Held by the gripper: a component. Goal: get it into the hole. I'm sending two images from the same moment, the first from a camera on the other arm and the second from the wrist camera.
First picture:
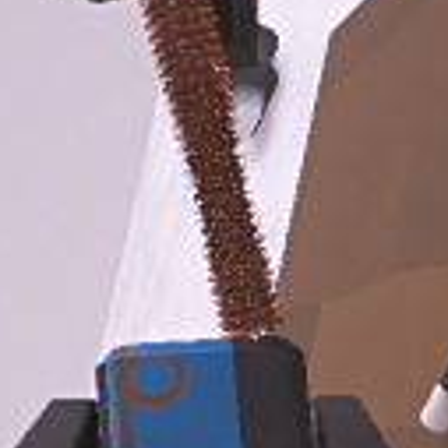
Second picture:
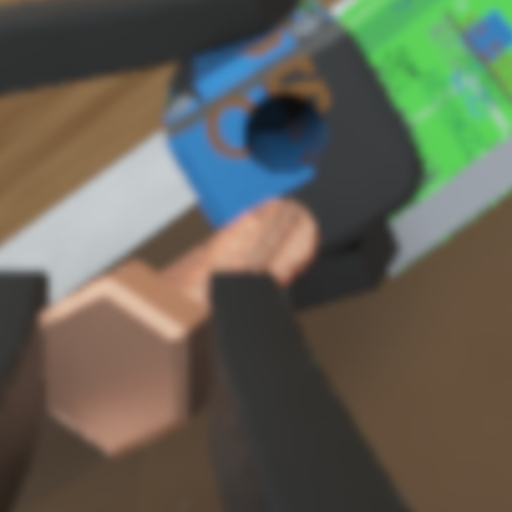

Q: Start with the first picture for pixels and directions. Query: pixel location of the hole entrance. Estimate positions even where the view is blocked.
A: (172, 357)
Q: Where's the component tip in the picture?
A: (253, 330)
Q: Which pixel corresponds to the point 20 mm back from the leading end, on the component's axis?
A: (220, 188)
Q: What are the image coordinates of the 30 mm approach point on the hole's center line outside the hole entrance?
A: (156, 160)
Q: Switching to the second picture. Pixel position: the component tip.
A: (281, 235)
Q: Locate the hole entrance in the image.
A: (284, 133)
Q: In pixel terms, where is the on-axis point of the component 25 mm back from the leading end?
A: (215, 287)
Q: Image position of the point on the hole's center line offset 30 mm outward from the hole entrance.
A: (304, 183)
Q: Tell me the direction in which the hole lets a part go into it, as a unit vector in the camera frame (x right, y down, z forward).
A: [-0.01, -0.26, 0.97]
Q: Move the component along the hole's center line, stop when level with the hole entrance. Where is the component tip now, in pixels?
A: (280, 232)
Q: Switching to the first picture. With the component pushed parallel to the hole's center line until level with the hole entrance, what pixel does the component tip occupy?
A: (254, 343)
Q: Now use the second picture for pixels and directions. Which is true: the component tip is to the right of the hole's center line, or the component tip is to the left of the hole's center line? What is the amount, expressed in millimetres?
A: left, 0.3 mm
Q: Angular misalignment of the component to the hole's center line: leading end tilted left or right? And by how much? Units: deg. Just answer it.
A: right, 21.6°
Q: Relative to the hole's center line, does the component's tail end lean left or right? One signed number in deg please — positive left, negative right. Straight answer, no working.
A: 21.6
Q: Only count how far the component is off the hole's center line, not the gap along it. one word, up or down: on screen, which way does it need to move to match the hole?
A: up
